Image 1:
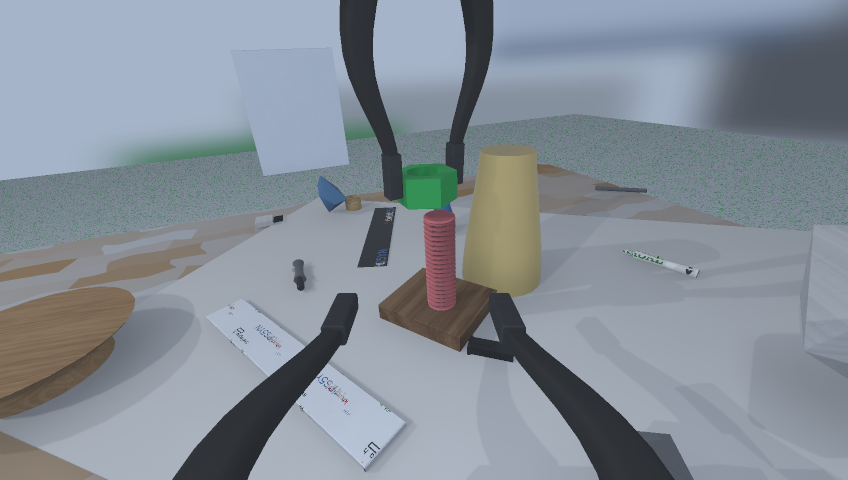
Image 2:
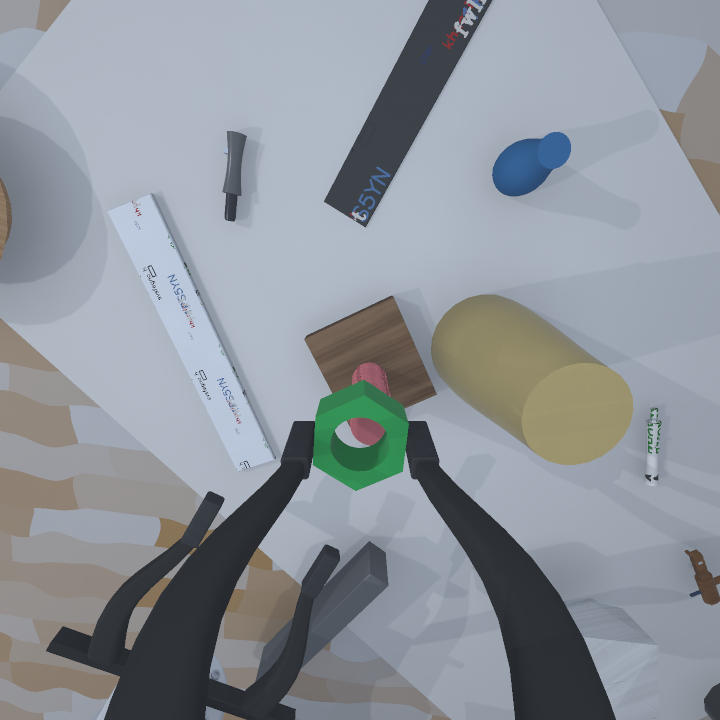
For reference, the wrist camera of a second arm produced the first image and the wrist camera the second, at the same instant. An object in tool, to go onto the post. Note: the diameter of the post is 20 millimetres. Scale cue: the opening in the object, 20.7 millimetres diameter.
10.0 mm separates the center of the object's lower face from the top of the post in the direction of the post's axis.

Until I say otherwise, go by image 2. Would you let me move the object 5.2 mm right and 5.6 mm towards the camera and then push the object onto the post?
No. That move goes the wrong way. Move the object 5.2 mm right and 5.6 mm away from the camera. Then slide it straight on.
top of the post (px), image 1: [439, 215]
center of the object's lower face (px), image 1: [425, 199]
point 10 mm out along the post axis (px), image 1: [438, 199]
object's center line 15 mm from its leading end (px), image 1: [424, 174]
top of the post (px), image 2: [372, 425]
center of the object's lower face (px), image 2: [360, 424]
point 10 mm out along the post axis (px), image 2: [373, 436]
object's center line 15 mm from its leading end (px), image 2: [360, 442]
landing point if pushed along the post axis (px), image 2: [360, 413]
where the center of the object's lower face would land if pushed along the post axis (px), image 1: [426, 214]
